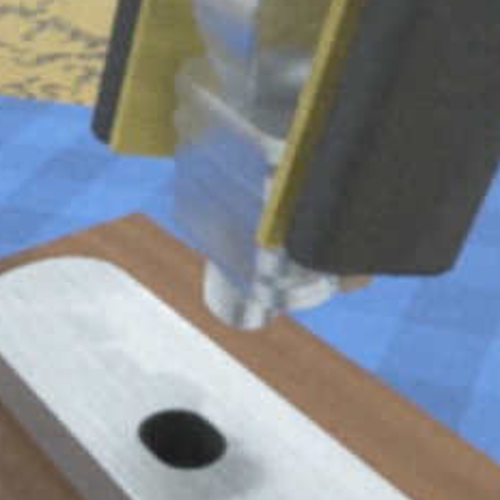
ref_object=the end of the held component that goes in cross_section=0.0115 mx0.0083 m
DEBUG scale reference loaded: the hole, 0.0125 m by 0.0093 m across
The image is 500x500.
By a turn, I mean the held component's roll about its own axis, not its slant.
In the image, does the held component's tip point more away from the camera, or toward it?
Away
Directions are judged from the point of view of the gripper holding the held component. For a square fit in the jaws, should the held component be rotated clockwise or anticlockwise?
Anticlockwise
